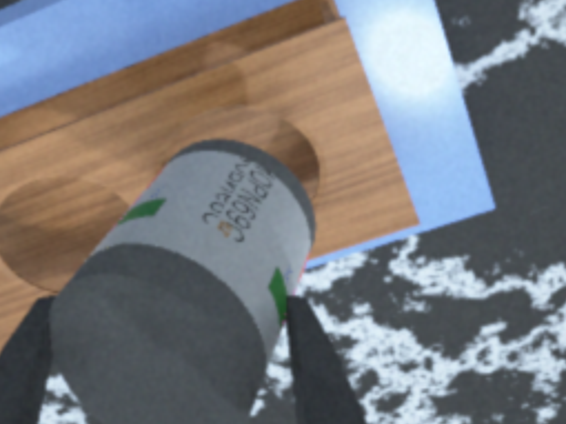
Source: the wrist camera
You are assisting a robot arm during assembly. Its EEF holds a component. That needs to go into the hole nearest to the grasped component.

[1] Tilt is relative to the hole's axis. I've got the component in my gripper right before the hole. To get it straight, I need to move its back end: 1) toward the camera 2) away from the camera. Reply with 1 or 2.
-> 2
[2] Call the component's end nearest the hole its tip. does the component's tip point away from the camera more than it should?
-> yes
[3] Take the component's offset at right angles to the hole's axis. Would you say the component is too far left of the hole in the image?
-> Yes
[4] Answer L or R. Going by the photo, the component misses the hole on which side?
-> L
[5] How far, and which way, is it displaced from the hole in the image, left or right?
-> 1.5 mm left
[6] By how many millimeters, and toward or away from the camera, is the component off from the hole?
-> 9.0 mm toward the camera.
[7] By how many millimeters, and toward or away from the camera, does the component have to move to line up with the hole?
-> 9.0 mm away from the camera.
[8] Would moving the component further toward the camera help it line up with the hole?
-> No
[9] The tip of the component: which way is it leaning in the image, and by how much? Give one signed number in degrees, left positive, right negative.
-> -21°
